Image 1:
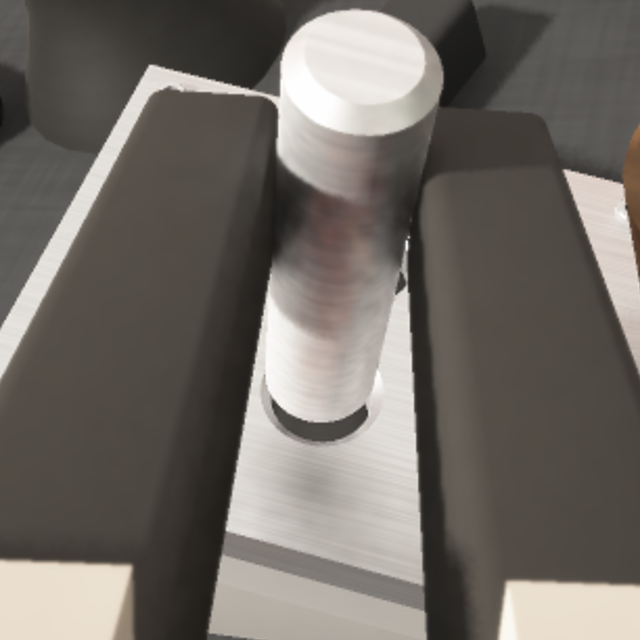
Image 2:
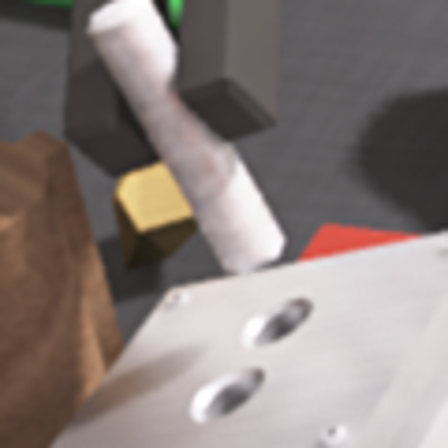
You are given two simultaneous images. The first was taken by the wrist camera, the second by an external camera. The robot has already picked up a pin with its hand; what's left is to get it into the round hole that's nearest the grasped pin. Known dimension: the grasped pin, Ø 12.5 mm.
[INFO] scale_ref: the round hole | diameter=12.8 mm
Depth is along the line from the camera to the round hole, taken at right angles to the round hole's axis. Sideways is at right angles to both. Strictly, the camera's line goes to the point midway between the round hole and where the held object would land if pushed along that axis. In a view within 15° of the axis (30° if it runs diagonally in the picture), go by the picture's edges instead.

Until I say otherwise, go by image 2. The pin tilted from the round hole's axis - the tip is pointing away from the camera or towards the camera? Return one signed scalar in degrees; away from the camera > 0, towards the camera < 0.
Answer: -5

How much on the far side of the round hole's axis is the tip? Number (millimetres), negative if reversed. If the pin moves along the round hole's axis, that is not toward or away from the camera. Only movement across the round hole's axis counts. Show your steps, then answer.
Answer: Image 2: tip at [258, 260], round hole at [277, 322]
Image 1: tip at [319, 377], round hole at [322, 390]
Let g be the gap along the axis, d the offset away from image 2's camera, and s the offset to the right in image 2
s ≈ 3.1 mm
In image 2 it looks 12.2 mm out along the axis: 0.91 g + 0.41 d = 12.2
In image 1 it looks 1.5 mm out along the axis: 0.51 g - 0.73 d - 0.45 s = 1.5
Solving: g = 11.6 mm, d = 4.1 mm
Final answer: 4.1

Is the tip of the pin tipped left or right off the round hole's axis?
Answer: left
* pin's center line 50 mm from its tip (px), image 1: [357, 108]
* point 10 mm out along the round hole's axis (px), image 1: [326, 347]
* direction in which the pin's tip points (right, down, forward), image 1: [-0.13, 0.56, 0.82]
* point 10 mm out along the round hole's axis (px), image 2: [252, 282]
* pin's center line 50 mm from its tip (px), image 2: [131, 37]
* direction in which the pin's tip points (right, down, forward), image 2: [0.40, 0.84, 0.36]
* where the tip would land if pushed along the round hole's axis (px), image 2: [286, 306]
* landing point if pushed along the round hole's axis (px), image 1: [314, 426]

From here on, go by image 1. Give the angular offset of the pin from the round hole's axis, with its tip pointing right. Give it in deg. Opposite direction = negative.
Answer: -1
